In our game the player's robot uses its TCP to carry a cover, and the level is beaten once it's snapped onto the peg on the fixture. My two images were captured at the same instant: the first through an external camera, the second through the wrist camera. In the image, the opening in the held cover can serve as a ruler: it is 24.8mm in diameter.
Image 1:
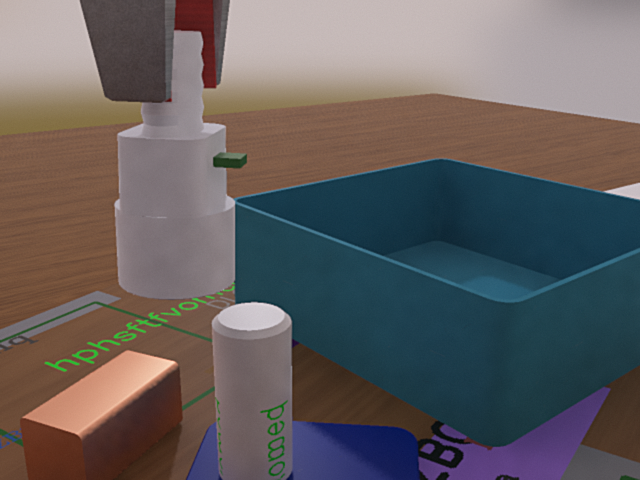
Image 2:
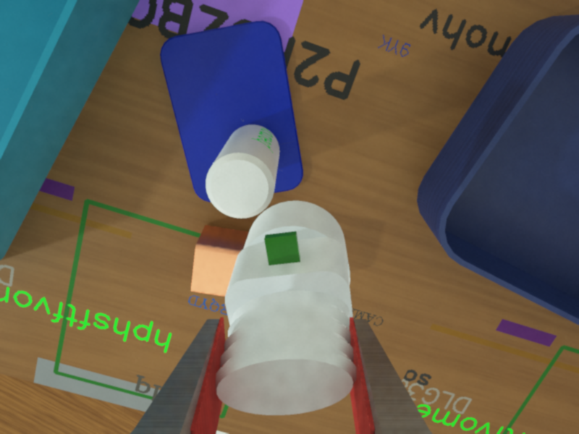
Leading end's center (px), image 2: [295, 246]
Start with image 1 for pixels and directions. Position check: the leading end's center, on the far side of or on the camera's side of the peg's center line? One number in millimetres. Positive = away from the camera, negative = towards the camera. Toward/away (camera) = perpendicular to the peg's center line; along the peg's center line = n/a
-12.7
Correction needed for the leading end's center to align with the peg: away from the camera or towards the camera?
Away
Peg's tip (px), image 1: [251, 315]
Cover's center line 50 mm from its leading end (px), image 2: [288, 337]
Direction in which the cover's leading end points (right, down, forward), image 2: [0.05, -0.35, 0.94]
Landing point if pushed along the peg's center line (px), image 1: [181, 338]
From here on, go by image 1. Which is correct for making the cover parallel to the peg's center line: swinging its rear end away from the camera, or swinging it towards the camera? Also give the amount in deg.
Towards, 1°
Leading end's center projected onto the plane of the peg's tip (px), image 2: [296, 225]
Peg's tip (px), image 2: [239, 188]
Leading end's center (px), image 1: [177, 278]
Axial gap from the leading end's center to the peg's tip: 18.4 mm
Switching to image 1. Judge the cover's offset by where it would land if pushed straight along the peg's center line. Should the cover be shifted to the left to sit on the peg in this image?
No
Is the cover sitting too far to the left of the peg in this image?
Yes
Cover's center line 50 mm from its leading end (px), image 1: [173, 98]
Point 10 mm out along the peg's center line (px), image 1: [250, 285]
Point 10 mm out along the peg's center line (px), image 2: [235, 197]
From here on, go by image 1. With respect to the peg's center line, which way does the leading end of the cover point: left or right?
Left
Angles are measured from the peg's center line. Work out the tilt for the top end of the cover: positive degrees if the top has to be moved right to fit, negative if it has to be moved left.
-2°
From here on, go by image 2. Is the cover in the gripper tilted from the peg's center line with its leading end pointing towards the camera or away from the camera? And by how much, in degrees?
Away, 1°
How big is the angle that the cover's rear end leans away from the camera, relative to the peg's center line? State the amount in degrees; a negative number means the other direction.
-1
